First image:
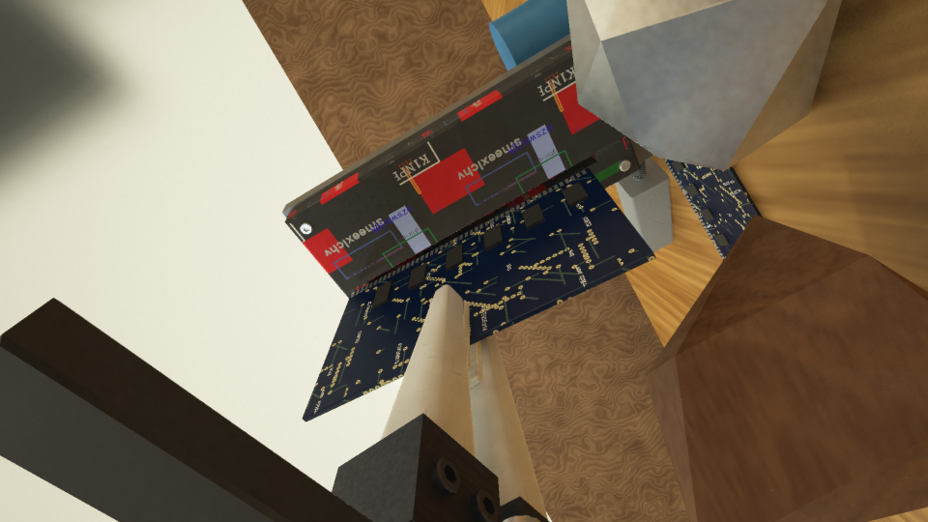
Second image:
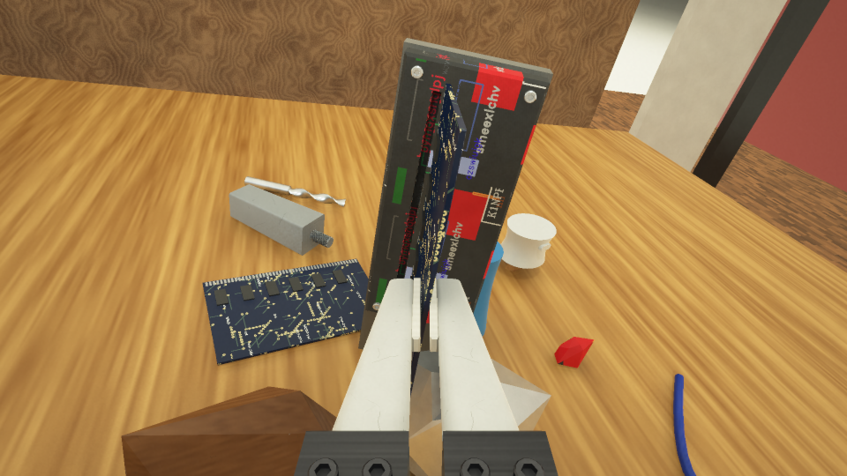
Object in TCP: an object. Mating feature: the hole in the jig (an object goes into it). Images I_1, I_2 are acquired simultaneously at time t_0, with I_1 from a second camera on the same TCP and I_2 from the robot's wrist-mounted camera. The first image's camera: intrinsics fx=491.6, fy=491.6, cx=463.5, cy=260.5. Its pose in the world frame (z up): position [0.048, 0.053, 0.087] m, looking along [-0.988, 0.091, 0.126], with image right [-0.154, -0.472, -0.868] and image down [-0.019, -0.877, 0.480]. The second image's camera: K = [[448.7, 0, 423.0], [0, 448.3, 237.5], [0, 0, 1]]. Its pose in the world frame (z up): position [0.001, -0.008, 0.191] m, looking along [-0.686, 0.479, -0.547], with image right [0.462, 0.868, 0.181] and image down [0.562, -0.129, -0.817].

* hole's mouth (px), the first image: (479, 223)
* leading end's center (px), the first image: (463, 236)
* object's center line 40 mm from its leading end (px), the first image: (462, 295)
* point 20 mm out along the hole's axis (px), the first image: (489, 247)
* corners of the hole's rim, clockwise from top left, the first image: (369, 280), (592, 155), (595, 162), (374, 286)
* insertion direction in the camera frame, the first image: [-0.14, -0.47, 0.87]
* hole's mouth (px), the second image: (413, 208)
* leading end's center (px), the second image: (424, 212)
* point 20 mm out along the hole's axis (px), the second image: (407, 234)
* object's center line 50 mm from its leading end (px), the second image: (425, 284)
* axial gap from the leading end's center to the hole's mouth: 0.0120 m
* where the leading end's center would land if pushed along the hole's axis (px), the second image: (427, 197)
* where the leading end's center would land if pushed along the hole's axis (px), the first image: (458, 222)

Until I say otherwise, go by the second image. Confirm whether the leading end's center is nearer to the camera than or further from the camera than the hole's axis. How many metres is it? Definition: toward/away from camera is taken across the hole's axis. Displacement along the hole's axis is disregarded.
nearer, 0.0064 m

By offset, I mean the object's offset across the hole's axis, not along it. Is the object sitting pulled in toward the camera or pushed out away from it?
Pulled in toward the camera, 6.4 mm.

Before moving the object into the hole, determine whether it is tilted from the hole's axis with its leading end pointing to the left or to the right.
left

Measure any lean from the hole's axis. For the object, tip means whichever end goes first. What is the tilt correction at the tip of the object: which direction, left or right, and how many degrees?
Right, 4.6°

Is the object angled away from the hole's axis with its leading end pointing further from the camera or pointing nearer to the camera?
further

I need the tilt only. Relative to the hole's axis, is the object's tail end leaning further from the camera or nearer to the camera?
nearer

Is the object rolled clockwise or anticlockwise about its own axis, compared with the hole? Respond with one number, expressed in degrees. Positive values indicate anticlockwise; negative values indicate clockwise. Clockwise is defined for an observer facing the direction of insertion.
1.3

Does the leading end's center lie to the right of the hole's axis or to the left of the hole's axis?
right

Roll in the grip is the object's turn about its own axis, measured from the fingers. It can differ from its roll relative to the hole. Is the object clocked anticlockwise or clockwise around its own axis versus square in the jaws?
clockwise

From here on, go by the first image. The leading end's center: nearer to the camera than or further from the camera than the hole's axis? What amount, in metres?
nearer, 0.0034 m

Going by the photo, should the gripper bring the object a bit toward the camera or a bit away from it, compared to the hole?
A bit away from the camera, 3.4 mm.
